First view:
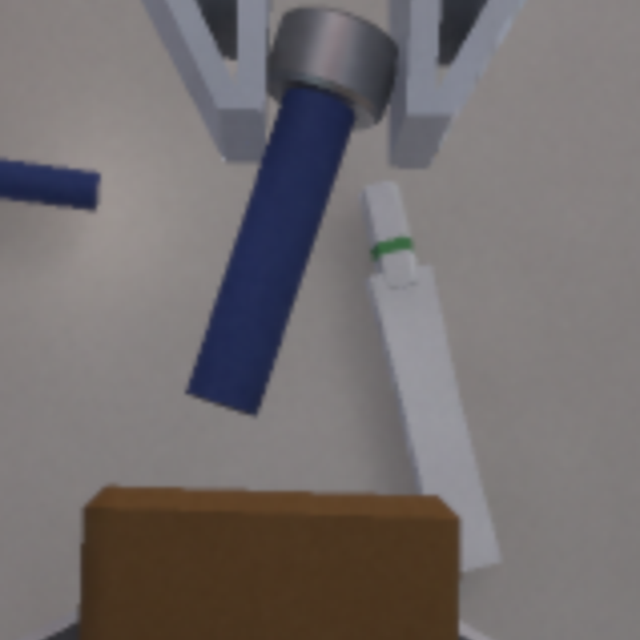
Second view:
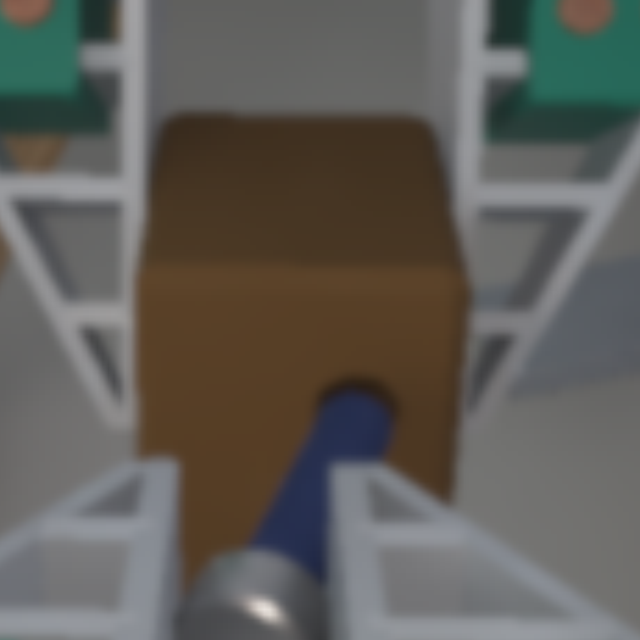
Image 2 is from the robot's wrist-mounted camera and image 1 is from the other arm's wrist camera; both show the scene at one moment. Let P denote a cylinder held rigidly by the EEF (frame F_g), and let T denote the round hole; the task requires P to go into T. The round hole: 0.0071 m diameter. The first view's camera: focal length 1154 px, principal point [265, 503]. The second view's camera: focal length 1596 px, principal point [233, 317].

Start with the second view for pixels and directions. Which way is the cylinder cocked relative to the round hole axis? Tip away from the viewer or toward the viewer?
away
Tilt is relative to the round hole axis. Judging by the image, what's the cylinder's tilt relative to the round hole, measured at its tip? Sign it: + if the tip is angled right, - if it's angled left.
16°
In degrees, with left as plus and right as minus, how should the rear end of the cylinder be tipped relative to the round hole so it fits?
-16°
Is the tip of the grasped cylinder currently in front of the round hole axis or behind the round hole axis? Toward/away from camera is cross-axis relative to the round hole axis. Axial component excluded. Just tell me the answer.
in front
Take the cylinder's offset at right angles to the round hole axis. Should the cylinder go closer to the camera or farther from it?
Farther
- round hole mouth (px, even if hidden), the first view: [213, 492]
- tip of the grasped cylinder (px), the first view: [221, 404]
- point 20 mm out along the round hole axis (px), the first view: [220, 260]
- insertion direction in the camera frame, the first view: [-0.03, 1.00, -0.01]
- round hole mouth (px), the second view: [357, 414]
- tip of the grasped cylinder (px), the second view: [355, 426]
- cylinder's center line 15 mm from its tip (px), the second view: [307, 524]
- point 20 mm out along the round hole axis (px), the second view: [369, 556]
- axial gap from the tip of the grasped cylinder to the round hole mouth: 7.2 mm
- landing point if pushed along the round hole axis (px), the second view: [352, 380]
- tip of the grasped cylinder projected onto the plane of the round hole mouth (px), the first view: [218, 491]
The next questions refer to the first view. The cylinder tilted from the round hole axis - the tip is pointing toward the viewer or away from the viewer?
away
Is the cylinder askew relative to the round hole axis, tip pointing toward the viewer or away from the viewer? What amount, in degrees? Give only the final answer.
3° away
